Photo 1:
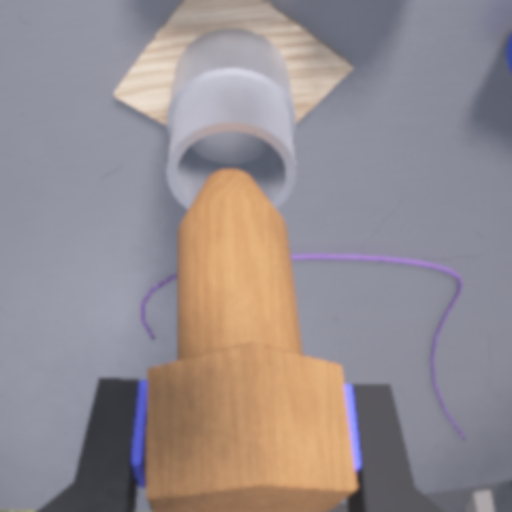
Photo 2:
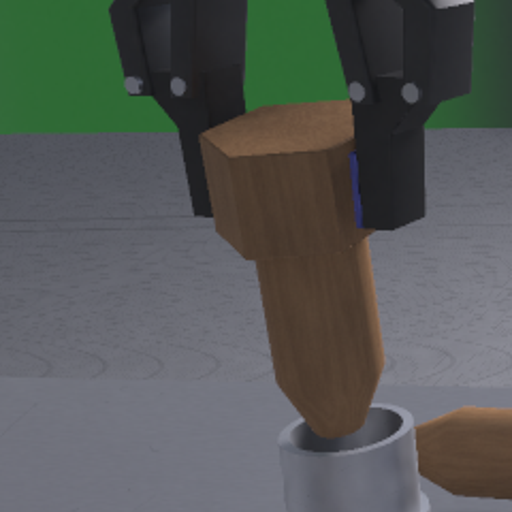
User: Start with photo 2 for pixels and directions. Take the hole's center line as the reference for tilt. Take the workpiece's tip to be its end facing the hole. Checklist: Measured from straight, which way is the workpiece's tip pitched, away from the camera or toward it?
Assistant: The tip is pitched 7.9° away from the camera.
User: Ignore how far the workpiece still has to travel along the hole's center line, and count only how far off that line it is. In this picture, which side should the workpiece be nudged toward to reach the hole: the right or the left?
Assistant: It should be nudged toward the right.
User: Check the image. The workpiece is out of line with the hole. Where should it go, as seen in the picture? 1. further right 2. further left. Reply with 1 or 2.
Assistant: 1
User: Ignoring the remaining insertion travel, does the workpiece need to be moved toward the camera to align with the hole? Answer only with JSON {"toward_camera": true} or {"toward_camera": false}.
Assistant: {"toward_camera": false}
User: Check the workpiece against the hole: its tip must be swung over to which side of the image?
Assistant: Left
